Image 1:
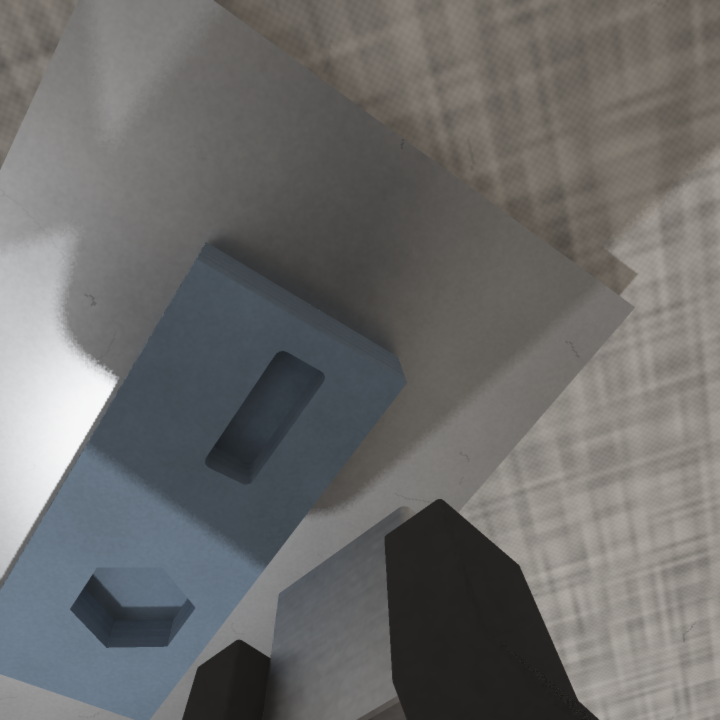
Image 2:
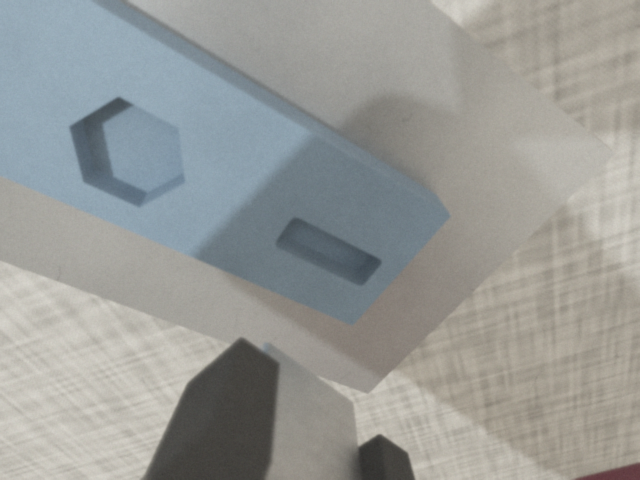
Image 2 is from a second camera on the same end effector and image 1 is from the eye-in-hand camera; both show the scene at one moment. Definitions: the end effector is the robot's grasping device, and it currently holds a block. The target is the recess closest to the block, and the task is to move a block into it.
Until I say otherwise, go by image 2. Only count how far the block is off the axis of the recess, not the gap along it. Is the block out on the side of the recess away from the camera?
Yes
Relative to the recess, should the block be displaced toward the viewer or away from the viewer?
Toward the viewer
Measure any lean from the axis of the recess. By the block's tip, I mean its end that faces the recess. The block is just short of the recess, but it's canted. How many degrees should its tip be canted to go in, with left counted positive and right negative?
+4.1°
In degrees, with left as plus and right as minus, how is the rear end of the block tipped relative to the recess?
+4.1°
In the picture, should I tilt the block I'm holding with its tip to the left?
Yes
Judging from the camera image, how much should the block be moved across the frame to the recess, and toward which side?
10.6 mm toward the right
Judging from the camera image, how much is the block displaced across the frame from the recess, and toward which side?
10.6 mm toward the left
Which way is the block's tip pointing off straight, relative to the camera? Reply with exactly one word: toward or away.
away
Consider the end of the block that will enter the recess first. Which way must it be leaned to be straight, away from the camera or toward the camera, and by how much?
Toward the camera, 5.2°
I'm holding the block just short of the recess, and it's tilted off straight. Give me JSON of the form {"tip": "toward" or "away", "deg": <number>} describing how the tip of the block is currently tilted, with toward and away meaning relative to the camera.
{"tip": "away", "deg": 5.2}
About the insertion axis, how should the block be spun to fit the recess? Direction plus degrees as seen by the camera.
CCW 11.8°
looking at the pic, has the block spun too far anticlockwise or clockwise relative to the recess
clockwise
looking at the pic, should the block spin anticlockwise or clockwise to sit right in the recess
anticlockwise
